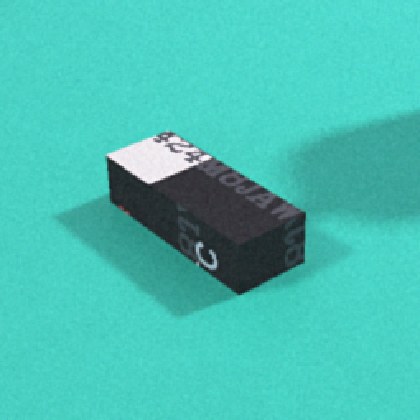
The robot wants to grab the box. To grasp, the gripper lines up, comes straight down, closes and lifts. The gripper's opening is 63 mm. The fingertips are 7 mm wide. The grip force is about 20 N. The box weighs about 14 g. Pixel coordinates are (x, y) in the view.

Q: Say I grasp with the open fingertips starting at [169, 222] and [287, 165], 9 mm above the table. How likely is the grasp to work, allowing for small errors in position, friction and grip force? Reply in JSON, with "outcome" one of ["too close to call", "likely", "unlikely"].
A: {"outcome": "too close to call"}
